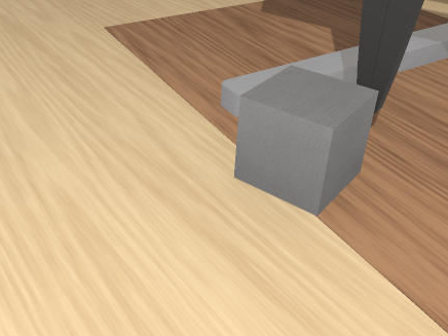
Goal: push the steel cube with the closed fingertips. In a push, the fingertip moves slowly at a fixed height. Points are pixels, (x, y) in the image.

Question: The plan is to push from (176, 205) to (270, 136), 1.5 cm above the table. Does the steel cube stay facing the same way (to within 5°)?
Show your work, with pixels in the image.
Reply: In the image, it goes mostly right.
The center of mass is at (303, 135). Projected to the push's height, it's at (302, 143).
The push's line passes above the center of mass.
Pushing right, above the center of mass, turns it clockwise.
Answer: No.
